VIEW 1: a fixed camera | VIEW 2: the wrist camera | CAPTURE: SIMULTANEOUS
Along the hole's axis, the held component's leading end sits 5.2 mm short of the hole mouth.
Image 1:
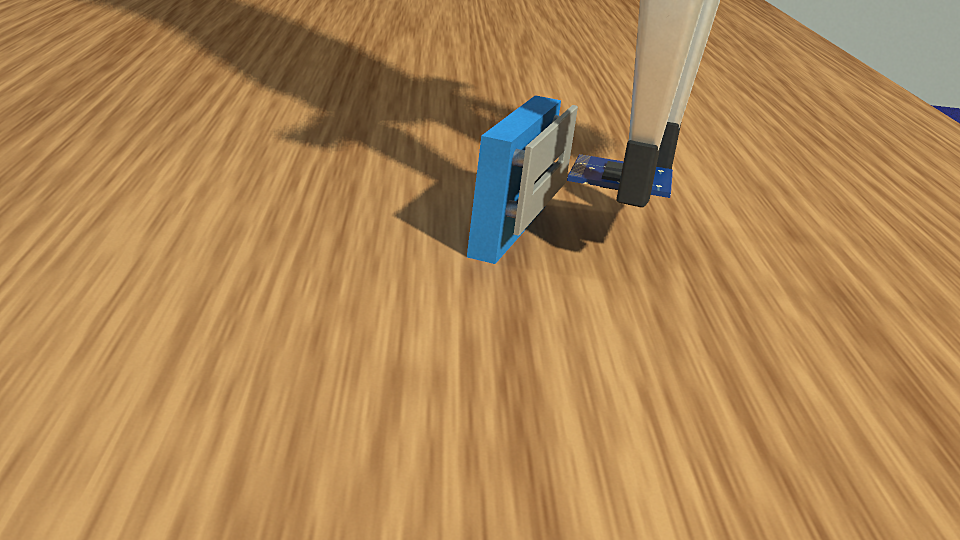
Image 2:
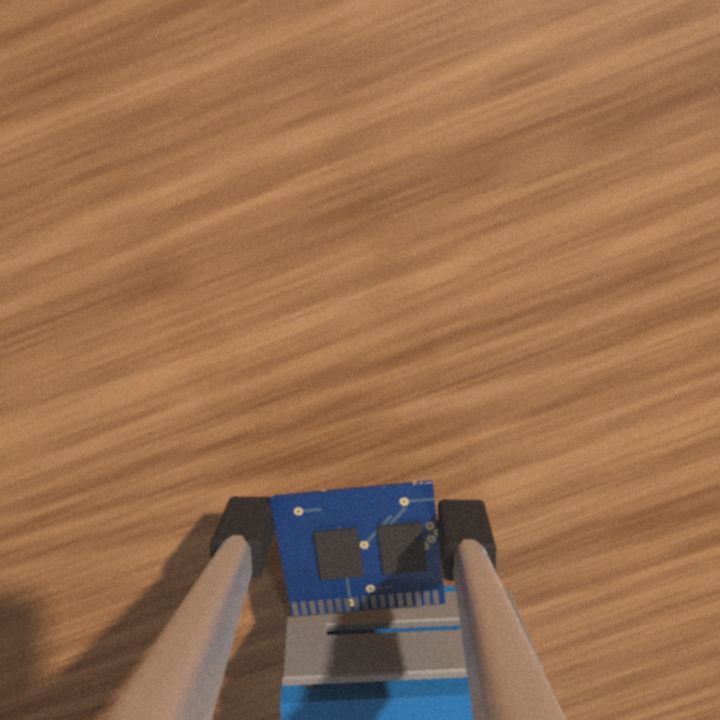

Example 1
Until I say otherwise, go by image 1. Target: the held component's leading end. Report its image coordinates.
[573, 166]
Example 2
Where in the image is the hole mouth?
[550, 171]
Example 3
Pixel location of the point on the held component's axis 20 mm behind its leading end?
[636, 177]
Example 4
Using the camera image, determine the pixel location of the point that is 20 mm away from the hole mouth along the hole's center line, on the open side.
[613, 184]
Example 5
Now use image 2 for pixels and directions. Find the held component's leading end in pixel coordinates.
[368, 608]
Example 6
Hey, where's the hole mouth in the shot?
[406, 625]
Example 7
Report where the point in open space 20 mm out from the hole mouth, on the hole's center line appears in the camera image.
[407, 550]
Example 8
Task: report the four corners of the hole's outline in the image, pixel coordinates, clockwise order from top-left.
[326, 624], [483, 617], [486, 627], [326, 634]
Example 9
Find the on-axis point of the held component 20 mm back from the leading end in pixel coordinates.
[357, 532]
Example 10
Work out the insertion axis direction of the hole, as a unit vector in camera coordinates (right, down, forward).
[0.00, 0.95, 0.30]
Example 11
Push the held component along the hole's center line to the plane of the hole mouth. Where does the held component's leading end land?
[368, 627]
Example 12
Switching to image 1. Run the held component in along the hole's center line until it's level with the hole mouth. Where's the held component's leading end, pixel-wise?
[557, 163]
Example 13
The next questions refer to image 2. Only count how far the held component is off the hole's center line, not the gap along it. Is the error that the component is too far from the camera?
No
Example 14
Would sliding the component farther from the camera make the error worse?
No
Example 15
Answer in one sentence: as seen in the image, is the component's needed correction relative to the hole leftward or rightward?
Its needed correction is rightward.
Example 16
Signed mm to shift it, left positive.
-9 mm
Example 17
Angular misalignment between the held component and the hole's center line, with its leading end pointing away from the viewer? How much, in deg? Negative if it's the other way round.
1.1
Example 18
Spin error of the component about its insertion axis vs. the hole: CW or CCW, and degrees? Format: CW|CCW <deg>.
CW 5.4
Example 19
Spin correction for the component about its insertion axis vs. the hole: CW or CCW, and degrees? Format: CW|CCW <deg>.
CCW 5.4
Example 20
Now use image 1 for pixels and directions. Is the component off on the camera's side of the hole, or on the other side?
the other side
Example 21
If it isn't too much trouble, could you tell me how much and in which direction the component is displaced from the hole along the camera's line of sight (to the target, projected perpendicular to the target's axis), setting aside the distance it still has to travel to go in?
8 mm away from the camera
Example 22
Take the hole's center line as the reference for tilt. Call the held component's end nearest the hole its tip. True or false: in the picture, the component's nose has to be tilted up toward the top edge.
True
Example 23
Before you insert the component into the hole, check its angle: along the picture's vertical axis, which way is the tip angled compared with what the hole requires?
Down
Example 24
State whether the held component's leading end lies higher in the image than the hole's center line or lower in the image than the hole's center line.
higher
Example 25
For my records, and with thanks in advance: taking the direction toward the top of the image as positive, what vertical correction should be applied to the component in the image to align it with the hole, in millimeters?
-3 mm
